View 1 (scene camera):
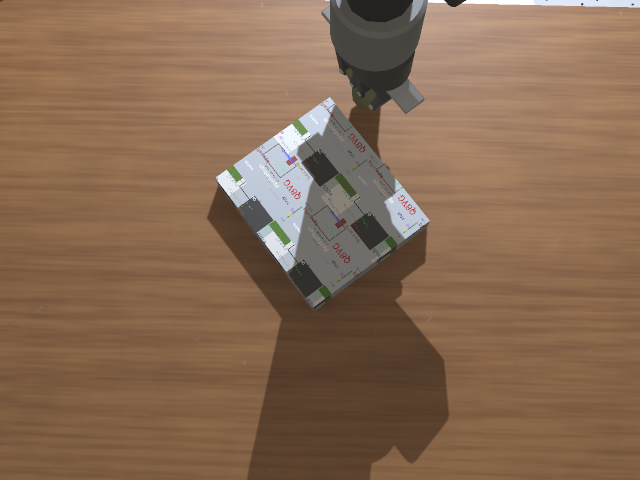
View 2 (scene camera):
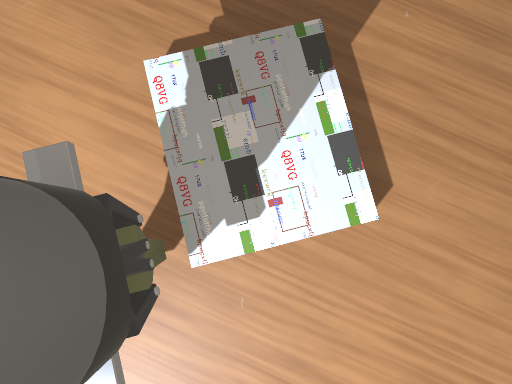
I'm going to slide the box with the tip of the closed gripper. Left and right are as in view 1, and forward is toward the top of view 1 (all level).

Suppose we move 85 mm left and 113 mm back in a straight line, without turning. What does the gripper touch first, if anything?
The box
